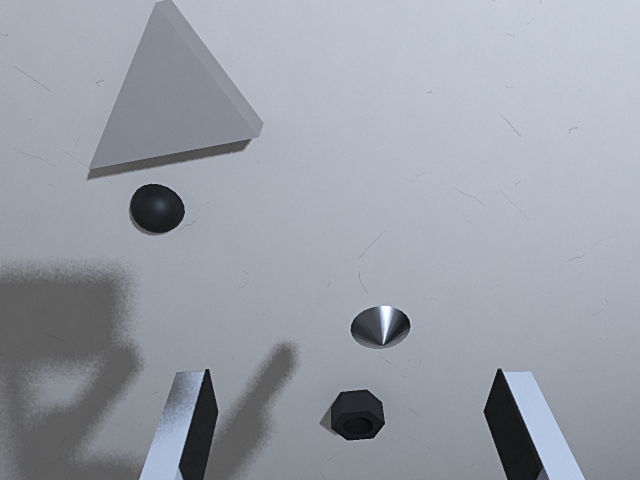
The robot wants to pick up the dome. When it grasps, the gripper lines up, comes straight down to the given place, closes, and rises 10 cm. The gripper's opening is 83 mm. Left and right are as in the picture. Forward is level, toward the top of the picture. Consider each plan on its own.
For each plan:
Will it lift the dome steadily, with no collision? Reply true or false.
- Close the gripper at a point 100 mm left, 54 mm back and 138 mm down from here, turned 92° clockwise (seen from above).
false
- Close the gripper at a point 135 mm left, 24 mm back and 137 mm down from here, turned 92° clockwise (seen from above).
false
